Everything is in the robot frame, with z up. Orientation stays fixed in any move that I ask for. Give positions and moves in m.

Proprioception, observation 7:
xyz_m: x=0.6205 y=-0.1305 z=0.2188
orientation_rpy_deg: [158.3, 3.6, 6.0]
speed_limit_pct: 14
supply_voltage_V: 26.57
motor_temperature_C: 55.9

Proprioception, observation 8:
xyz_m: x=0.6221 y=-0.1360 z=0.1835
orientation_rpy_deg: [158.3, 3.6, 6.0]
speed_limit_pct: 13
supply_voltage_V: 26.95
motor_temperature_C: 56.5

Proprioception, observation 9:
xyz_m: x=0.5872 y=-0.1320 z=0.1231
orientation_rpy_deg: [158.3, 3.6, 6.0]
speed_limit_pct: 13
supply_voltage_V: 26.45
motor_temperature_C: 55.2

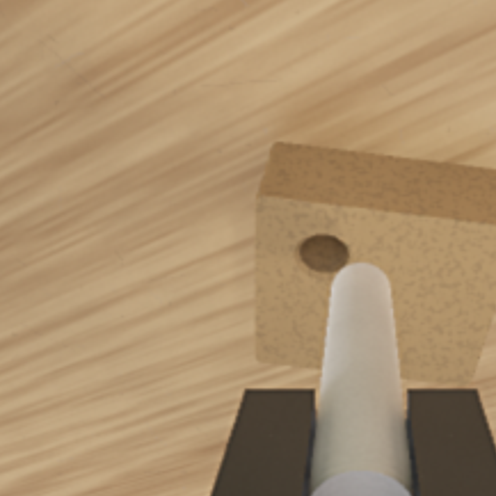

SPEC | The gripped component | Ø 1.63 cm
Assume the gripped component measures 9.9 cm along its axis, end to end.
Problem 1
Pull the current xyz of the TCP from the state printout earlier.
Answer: x=0.5872 y=-0.1320 z=0.1231
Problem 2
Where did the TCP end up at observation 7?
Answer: x=0.6205 y=-0.1305 z=0.2188
